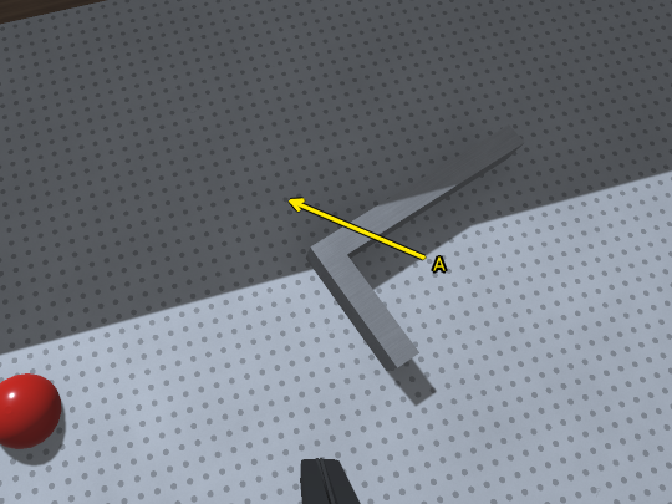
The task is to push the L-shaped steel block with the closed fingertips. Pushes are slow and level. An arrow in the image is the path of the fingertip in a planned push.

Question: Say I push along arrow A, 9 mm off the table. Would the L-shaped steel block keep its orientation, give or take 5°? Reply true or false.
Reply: false
